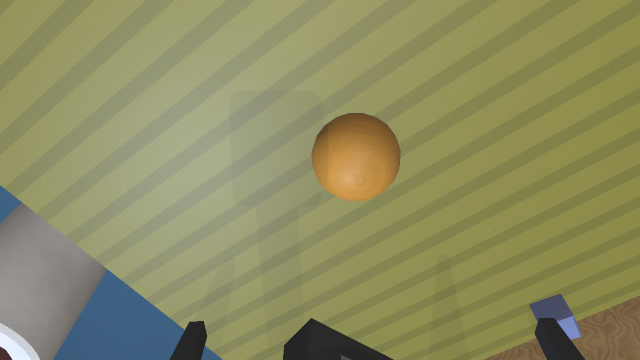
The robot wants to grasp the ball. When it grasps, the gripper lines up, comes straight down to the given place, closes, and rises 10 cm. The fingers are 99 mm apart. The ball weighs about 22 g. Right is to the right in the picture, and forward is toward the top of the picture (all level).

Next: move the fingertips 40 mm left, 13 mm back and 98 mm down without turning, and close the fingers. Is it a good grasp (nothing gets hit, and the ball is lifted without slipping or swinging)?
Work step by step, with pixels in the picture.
Open fingertips: (174, 190) and (372, 186)
Their height above the table: 16 mm
Way in: a finger hits the ball at (375, 196).
Answer: No.

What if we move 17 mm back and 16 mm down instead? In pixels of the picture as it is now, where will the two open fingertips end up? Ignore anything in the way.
(222, 327) and (506, 324)

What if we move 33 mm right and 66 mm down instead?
(317, 205) and (553, 201)
